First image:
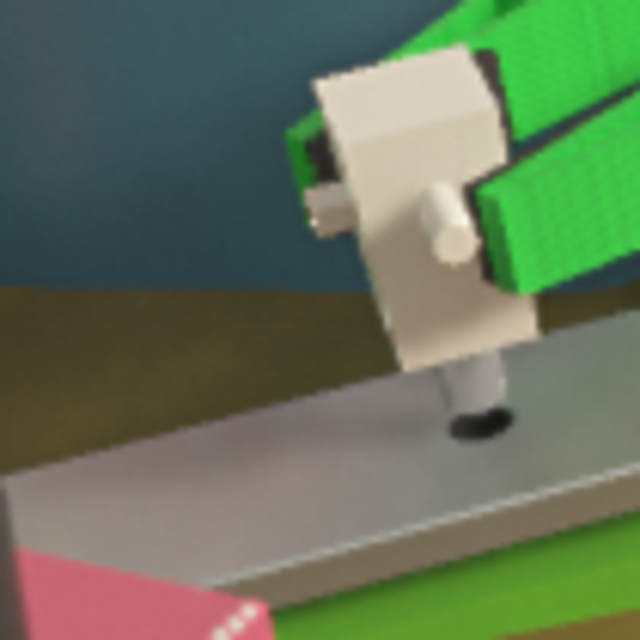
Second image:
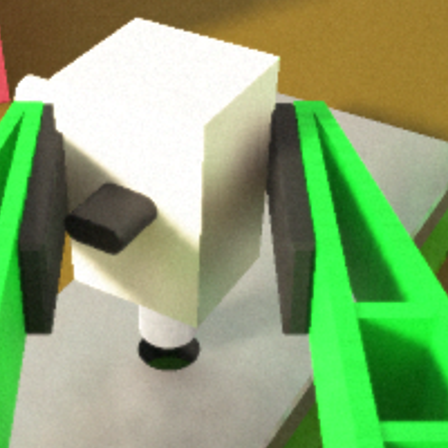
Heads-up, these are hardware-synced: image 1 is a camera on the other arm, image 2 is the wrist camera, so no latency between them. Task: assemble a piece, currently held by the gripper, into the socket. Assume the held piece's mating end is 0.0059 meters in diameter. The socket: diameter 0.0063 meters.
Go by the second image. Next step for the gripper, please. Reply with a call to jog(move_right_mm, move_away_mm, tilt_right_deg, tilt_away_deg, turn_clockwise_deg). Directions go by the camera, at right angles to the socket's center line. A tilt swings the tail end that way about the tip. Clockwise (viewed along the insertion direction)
jog(0.0, 0.0, 0, 0, 0)
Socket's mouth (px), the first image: (481, 424)
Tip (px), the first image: (475, 398)
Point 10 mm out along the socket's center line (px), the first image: (458, 326)
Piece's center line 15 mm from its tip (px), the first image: (440, 249)
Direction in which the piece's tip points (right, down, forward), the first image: [0.14, 0.84, 0.53]
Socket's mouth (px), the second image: (169, 348)
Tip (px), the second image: (168, 328)
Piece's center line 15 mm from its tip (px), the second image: (167, 206)
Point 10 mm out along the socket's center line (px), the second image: (168, 271)
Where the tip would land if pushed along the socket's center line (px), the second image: (168, 348)
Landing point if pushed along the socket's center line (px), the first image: (481, 424)
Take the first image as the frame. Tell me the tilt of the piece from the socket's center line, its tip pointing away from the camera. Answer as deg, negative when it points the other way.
0
